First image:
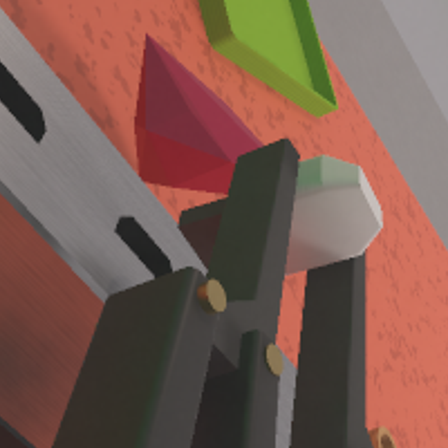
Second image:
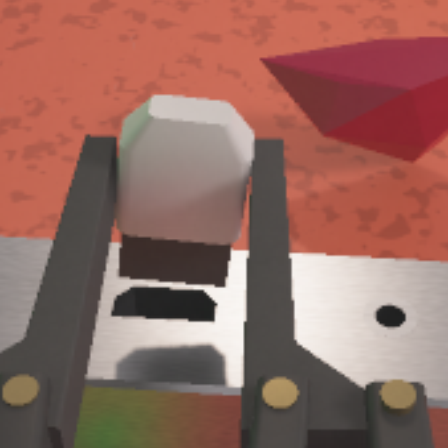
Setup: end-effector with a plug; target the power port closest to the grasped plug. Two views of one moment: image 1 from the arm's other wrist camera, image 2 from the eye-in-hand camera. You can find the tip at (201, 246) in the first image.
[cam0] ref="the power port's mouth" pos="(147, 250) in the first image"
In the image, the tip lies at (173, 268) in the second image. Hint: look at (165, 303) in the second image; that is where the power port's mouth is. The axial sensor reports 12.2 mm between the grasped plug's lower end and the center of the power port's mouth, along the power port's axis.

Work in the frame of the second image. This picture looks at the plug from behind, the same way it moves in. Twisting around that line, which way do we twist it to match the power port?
Clockwise.

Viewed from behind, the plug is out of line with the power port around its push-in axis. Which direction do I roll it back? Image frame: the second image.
Clockwise

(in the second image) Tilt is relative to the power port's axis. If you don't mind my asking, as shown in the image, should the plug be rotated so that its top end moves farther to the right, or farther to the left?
Its top end should move 7° farther to the left.

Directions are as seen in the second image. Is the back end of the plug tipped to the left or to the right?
right

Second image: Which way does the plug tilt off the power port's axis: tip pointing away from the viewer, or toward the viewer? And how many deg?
Away, 1°

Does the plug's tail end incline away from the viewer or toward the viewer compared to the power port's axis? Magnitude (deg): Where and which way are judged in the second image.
Toward, 1°

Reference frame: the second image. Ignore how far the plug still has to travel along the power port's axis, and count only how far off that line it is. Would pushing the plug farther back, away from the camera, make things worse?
No

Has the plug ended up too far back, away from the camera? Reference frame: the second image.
No
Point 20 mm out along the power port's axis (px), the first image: (229, 217)
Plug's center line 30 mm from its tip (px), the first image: (339, 206)
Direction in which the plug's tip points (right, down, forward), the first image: [-0.94, 0.28, 0.17]
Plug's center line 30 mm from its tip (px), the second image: (187, 140)
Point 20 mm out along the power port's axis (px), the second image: (160, 226)
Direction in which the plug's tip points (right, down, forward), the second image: [-0.15, 0.79, 0.60]
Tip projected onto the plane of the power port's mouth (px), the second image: (176, 313)
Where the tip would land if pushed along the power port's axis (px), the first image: (151, 266)

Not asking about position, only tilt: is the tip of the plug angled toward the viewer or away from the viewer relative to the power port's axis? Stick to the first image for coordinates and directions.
Toward

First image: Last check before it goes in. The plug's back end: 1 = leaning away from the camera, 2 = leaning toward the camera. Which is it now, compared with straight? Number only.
1

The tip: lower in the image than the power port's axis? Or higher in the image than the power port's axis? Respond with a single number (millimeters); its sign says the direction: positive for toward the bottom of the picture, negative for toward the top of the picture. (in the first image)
3.4

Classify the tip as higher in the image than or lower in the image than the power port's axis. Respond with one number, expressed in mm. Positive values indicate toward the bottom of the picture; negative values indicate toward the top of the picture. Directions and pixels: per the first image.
3.4
